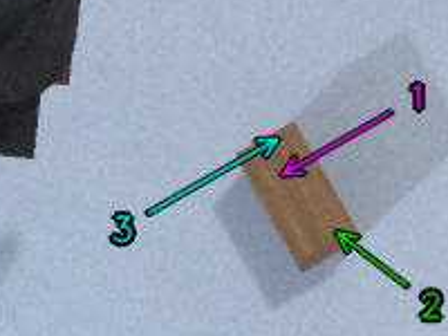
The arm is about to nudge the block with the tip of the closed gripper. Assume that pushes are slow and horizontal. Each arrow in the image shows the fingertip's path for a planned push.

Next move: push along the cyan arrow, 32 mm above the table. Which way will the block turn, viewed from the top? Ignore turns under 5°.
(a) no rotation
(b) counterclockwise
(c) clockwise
c
